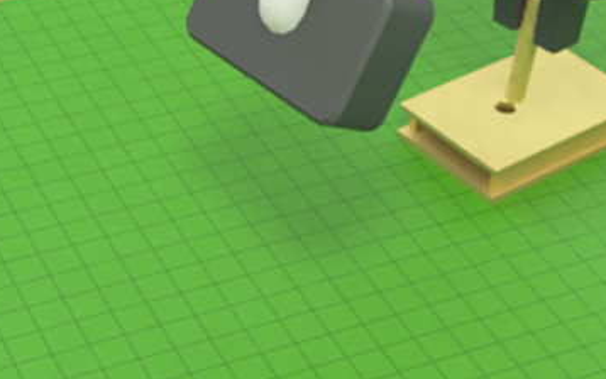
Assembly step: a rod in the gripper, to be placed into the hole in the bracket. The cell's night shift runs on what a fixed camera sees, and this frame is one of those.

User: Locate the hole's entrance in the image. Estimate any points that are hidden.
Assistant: (505, 106)

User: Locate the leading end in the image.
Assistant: (513, 102)

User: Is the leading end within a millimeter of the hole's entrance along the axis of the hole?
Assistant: no

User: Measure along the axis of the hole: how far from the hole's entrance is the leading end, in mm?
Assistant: 11.5 mm

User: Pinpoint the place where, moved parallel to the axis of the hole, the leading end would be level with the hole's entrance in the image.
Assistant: (508, 131)

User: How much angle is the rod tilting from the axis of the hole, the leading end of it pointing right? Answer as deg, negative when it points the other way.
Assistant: -5

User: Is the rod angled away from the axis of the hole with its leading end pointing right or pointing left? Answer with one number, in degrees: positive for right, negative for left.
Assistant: -5

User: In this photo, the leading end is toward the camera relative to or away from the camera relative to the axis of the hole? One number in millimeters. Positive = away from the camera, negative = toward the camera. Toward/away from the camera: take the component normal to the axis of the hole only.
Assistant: -14.1

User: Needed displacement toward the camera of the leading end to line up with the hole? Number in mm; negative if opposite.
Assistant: -14.1

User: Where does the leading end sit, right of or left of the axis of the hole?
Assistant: right

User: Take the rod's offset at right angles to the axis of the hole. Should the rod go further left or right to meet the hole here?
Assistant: left
